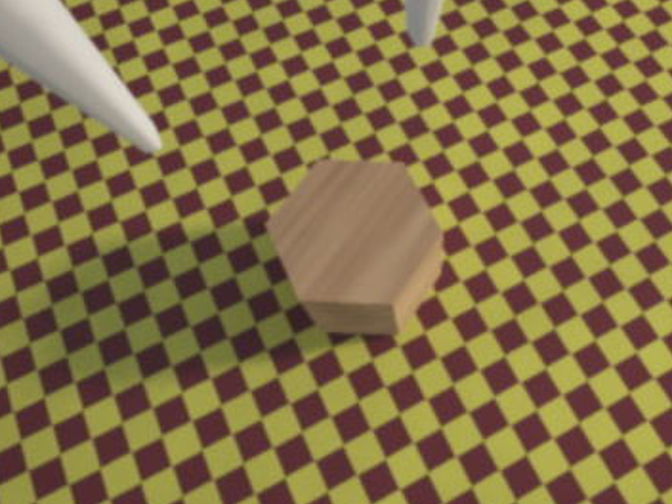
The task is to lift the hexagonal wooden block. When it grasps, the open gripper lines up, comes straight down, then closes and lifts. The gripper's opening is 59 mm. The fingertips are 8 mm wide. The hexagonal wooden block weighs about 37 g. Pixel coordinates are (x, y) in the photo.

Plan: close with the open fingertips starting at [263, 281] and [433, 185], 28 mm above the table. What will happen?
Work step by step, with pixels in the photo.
Way in: clear.
The fingers overlap it by 8 mm from their tips.
Width at the pads: 44 mm
Once gripped, the pads press on it about 5° from head-on.
Weight: about 37 g
Center of mass: [360, 250], 3 mm horizontally from the middle of where it's gripped
The pads can hold that.
Answer: It's held firmly, and lifts cleanly.
